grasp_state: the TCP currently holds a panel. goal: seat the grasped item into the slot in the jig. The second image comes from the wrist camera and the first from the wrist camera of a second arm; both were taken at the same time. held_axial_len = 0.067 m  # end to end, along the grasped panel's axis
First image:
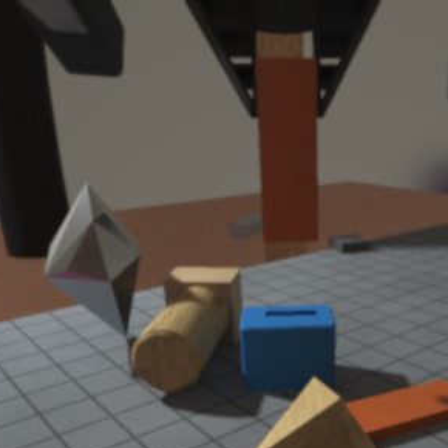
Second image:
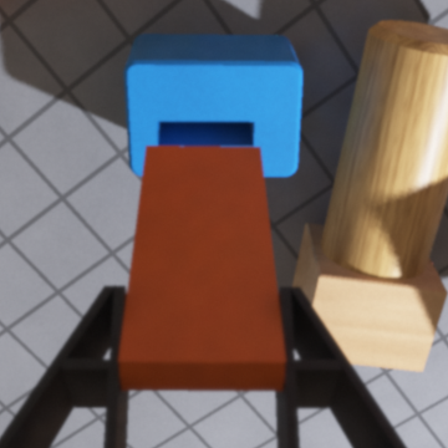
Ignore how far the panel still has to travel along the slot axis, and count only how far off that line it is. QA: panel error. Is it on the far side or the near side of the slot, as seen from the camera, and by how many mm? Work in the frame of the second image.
Near side, 5.4 mm

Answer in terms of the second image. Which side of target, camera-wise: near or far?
Near.

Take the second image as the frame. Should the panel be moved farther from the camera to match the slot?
Yes

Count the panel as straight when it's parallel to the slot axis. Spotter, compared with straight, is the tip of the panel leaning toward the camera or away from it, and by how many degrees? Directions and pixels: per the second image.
Toward the camera, 7°
